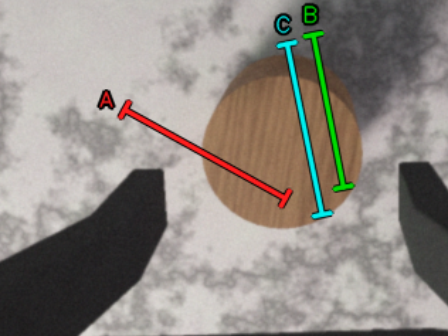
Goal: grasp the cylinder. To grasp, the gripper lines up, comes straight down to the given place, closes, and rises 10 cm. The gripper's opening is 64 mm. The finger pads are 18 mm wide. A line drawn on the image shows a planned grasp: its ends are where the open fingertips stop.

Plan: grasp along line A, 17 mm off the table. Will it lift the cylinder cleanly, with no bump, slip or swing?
No
